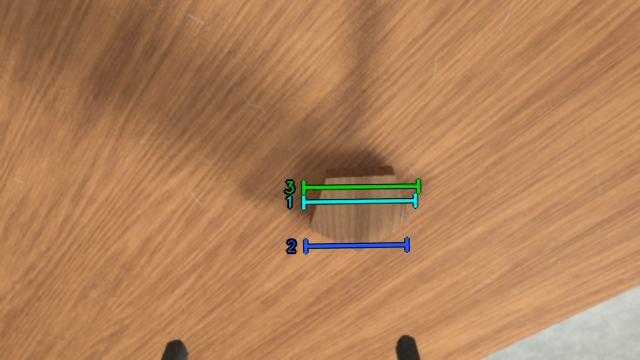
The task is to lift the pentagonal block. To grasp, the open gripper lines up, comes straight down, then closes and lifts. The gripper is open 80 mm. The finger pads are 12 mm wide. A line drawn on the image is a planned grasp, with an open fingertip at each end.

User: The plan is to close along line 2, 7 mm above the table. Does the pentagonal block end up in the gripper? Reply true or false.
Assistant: false
